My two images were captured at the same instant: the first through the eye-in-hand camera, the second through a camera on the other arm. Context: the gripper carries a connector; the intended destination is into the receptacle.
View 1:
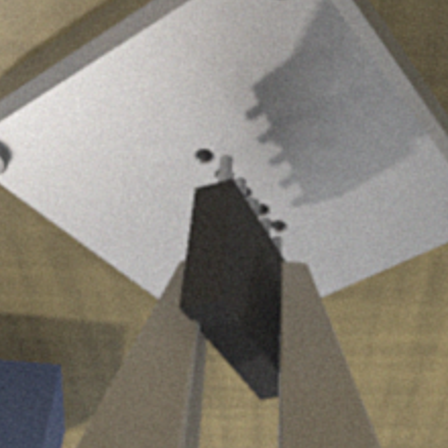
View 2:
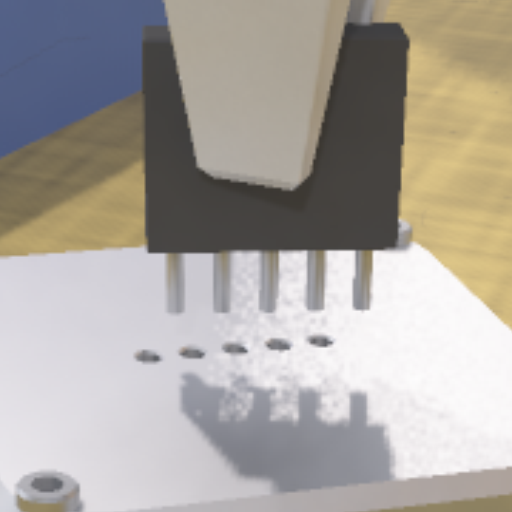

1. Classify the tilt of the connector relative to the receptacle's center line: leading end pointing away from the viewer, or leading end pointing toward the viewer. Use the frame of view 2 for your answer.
Toward
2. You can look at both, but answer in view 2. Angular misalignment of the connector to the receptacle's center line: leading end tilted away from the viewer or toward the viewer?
Toward
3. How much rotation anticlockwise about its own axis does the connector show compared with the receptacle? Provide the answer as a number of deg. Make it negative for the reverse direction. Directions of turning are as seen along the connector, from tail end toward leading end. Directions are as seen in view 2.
-14
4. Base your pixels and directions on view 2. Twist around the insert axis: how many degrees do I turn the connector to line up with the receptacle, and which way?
14°, counterclockwise
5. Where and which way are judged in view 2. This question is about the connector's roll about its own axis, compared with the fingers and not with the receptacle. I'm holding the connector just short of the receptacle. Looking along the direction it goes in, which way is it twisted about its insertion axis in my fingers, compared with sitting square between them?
Counterclockwise
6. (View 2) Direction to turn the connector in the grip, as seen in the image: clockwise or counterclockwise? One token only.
clockwise
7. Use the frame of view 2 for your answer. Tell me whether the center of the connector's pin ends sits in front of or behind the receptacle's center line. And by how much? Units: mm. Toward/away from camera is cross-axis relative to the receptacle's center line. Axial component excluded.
In front, 3.1 mm
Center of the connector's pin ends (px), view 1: [253, 201]
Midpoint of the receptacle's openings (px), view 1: [243, 193]
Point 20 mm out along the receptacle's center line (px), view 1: [237, 282]
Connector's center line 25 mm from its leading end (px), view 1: [244, 329]
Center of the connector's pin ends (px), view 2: [268, 309]
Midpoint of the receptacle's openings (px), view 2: [236, 348]
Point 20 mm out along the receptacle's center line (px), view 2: [245, 174]
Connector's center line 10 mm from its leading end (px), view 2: [270, 219]
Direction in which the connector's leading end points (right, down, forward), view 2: [0.00, 0.85, 0.53]
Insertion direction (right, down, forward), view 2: [-0.04, 0.83, 0.56]
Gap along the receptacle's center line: 6.2 mm
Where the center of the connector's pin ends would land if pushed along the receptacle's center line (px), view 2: [265, 361]
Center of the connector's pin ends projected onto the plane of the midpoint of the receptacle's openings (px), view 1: [254, 176]
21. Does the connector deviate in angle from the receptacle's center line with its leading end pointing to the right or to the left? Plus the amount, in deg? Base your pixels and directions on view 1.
Right, 1°
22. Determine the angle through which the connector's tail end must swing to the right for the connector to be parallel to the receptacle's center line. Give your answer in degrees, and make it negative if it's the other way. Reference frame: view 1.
1
